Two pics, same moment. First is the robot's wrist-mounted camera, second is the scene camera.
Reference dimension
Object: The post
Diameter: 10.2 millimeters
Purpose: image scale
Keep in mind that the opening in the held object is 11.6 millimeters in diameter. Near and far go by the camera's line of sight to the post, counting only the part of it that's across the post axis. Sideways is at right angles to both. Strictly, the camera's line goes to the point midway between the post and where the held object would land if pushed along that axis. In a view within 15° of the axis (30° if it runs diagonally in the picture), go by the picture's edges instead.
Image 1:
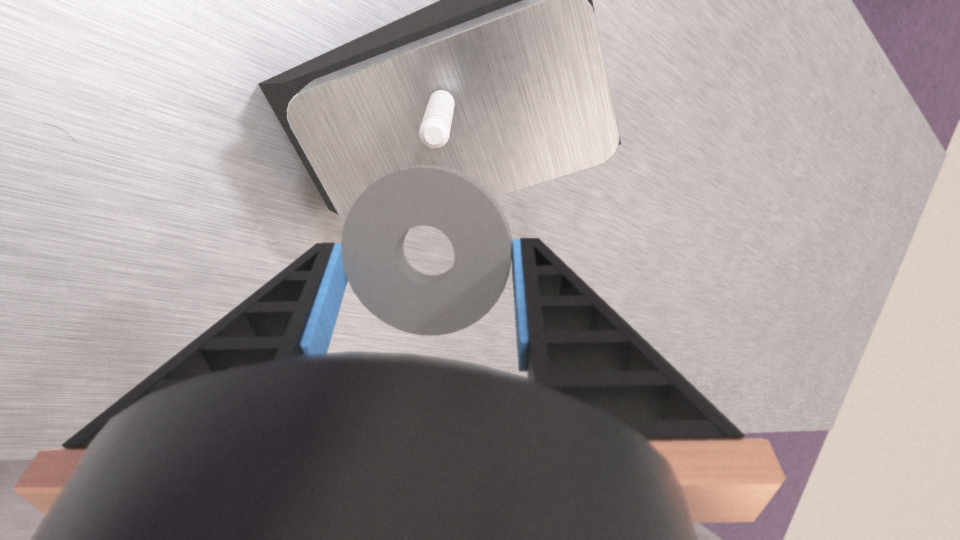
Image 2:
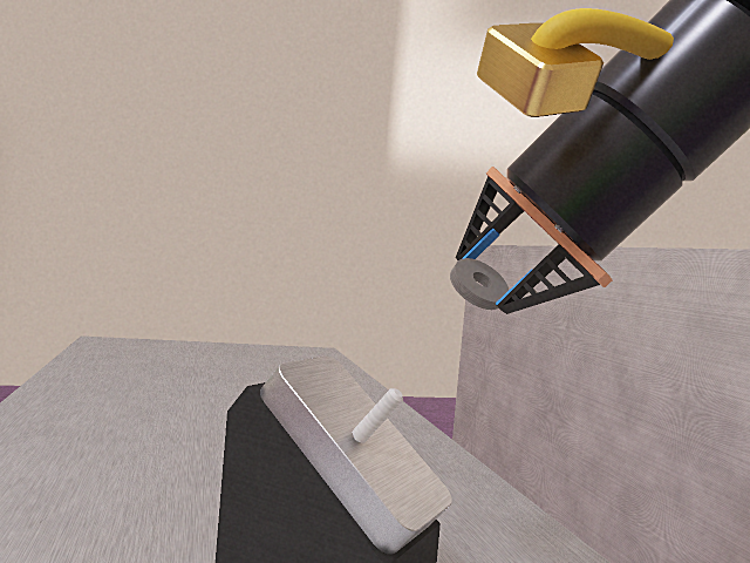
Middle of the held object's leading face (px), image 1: (431, 247)
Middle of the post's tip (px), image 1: (433, 135)
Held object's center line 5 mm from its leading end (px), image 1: (426, 253)
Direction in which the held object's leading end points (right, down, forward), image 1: [0.11, -0.26, 0.96]
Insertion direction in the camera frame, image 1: [0.01, -0.55, 0.83]
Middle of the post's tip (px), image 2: (398, 392)
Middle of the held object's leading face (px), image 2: (476, 287)
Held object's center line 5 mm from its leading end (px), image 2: (481, 281)
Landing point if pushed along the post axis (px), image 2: (390, 384)
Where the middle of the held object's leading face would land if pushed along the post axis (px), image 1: (451, 126)
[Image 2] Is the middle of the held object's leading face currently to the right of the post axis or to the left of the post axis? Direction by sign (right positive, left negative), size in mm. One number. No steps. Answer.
-6.6
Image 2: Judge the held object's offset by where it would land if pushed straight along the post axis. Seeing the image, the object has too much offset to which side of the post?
The left
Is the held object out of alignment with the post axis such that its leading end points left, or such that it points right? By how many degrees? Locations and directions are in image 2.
5° right
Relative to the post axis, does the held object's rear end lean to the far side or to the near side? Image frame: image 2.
Near side
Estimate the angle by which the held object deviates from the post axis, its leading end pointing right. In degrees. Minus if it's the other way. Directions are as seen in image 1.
10
